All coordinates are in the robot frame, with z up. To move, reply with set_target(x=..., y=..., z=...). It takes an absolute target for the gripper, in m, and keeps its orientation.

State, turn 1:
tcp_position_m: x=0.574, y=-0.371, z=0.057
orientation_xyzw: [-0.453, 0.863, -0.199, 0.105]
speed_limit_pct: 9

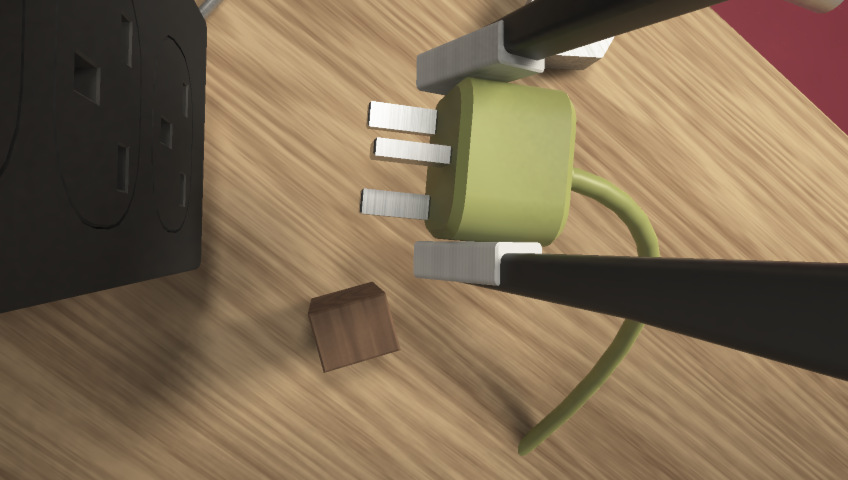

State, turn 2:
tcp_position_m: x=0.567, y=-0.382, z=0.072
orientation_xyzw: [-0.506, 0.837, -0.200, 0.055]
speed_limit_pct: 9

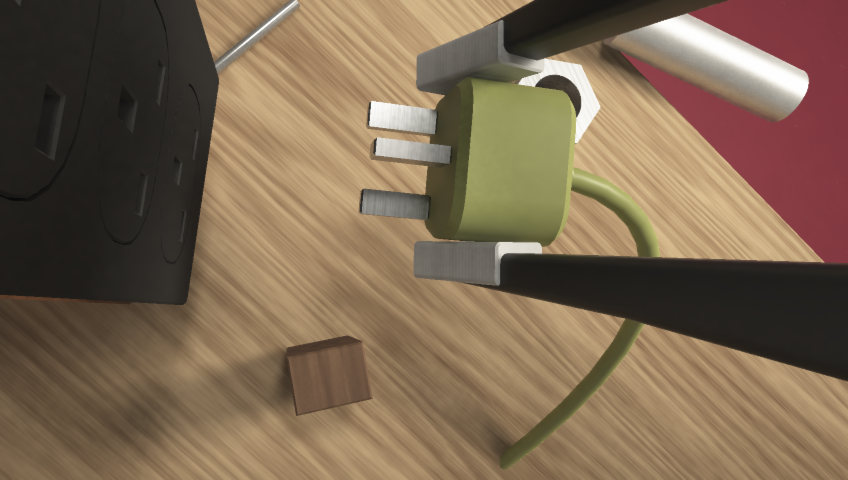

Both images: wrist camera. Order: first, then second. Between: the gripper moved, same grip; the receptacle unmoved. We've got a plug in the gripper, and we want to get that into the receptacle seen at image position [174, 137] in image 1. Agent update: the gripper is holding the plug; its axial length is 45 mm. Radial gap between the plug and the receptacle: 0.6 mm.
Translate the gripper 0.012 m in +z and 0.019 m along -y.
set_target(x=0.567, y=-0.401, z=0.084)
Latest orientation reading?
[-0.506, 0.837, -0.200, 0.055]
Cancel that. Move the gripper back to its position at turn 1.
set_target(x=0.574, y=-0.371, z=0.057)
